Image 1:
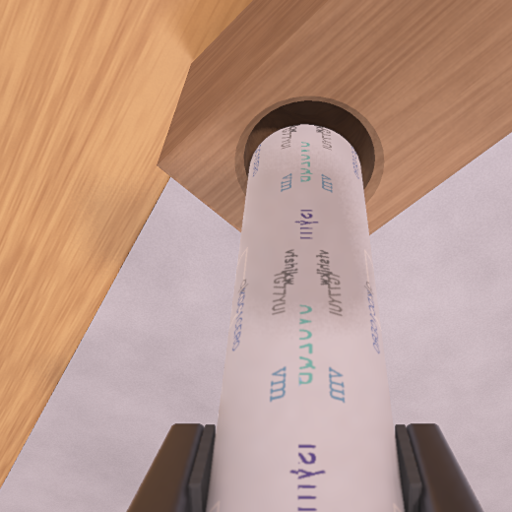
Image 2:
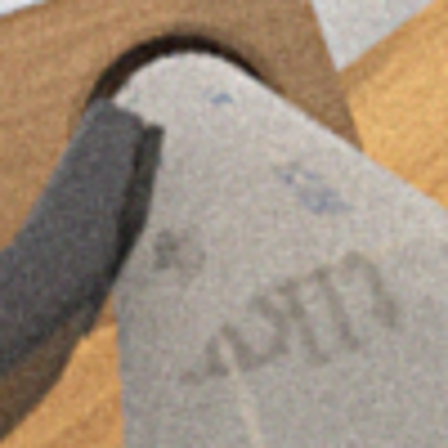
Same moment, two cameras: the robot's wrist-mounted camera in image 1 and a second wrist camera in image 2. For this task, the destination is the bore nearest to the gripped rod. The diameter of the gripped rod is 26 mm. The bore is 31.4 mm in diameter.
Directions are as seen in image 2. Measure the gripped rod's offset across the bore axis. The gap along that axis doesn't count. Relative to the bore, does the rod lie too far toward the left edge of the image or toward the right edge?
It lies too far toward the right edge.

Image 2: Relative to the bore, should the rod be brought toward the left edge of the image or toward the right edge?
It should be brought toward the left edge.

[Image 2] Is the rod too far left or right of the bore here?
right
